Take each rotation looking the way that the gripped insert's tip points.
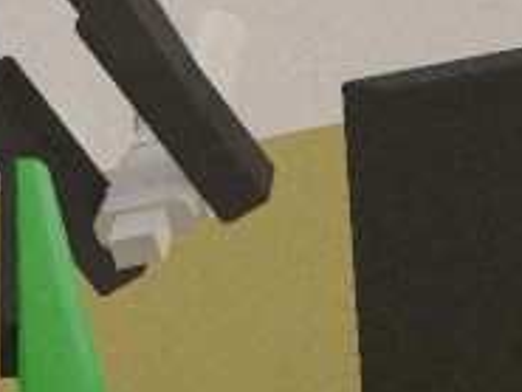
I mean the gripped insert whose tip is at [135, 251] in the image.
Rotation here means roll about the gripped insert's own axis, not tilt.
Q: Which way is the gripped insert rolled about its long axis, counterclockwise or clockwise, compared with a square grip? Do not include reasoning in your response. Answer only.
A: Counterclockwise
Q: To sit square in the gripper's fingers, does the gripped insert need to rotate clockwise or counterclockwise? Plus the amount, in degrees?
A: Clockwise, 19.3°
